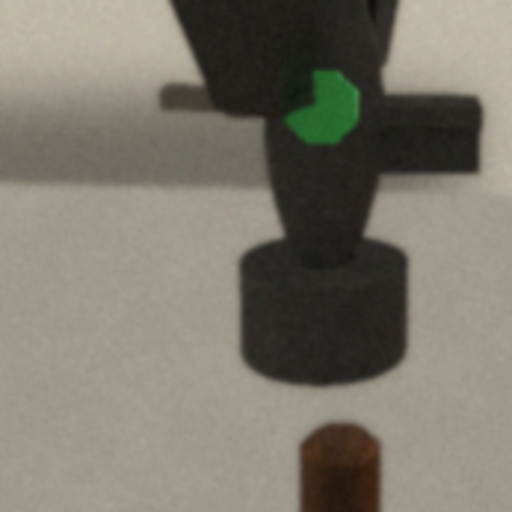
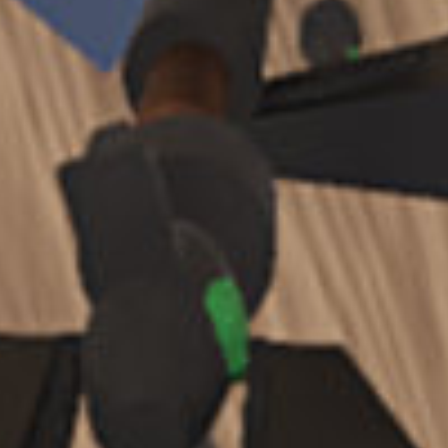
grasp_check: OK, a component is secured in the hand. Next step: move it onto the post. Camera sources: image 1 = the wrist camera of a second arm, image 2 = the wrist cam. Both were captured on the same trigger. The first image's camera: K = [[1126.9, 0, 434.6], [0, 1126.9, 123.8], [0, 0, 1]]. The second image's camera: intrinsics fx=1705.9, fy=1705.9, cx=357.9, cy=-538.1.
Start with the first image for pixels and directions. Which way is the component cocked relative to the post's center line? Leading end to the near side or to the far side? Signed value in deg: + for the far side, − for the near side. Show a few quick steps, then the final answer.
Leading end at (324, 351)
30 mm back along its center line: (324, 60)
If it were straight, that would be at (325, 59)
The difference has a component of 1.0 px to the near side
At about 1.42 px/mm, that's 1.0 / 1.42 = 0.7 mm
Its back end leans asin(0.7 / 30) = 1° that way, so its leading end points to the far side
Answer: +1
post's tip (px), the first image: (340, 434)
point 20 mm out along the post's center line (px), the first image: (342, 251)
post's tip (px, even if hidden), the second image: (172, 151)
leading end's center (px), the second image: (184, 206)
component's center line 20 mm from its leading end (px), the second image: (166, 313)
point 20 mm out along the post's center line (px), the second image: (147, 244)
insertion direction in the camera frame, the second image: [-0.01, 0.01, 1.00]
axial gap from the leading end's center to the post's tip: 9.9 mm
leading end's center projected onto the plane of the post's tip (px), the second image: (194, 162)
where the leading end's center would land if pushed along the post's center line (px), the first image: (323, 442)
